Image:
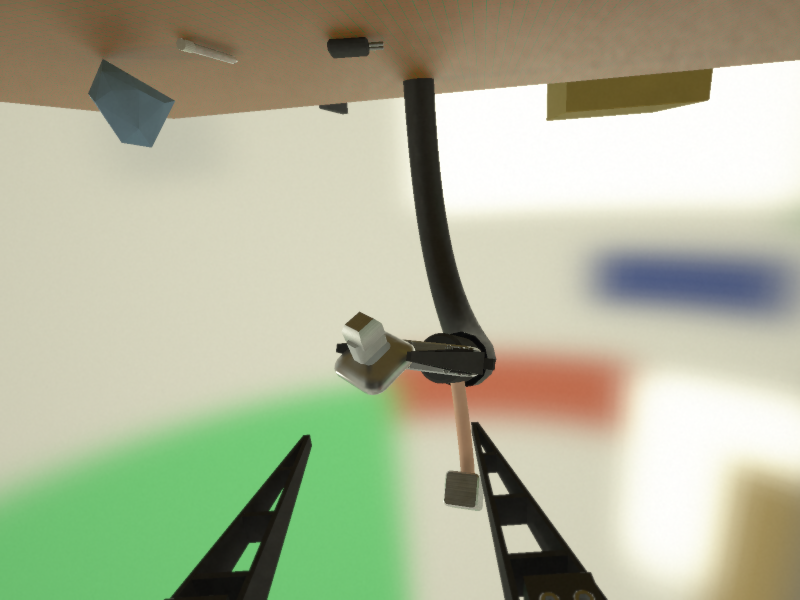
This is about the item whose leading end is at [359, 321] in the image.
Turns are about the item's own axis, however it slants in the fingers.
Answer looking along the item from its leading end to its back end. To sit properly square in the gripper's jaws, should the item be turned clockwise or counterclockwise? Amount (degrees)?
counterclockwise, 22°

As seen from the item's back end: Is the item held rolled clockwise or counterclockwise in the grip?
counterclockwise

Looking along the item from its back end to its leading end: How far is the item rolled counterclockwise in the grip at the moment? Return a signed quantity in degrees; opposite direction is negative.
22
